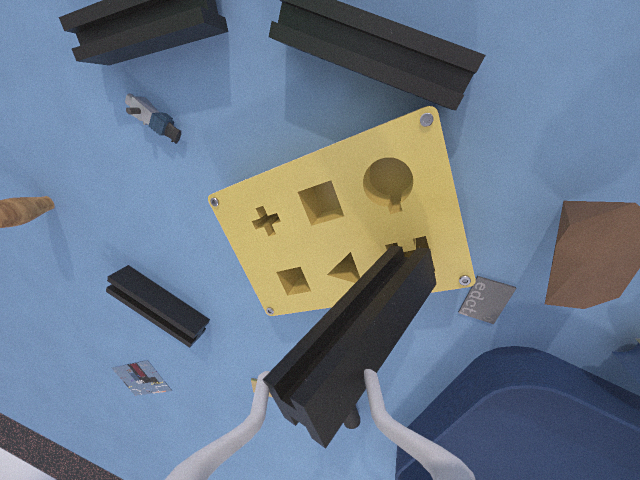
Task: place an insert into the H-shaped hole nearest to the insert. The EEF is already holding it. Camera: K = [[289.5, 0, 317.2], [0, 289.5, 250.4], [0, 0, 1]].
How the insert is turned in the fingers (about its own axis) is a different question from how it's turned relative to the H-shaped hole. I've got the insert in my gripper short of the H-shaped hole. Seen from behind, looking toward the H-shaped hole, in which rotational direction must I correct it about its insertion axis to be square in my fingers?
Clockwise
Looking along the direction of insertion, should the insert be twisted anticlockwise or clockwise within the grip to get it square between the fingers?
clockwise
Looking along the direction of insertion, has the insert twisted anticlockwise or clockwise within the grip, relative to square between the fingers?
anticlockwise
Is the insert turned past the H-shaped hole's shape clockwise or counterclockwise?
clockwise
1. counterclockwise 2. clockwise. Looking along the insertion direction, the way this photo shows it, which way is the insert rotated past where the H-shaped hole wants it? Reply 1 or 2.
2
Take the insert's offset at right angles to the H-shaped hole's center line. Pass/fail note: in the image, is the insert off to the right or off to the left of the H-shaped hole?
Off to the right
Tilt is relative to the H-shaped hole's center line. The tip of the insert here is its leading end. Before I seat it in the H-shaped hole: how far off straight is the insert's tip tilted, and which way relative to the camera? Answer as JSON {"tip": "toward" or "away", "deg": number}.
{"tip": "toward", "deg": 9}
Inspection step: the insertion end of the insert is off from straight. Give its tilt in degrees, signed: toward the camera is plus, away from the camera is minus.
9°
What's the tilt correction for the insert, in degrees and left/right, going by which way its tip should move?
23° left
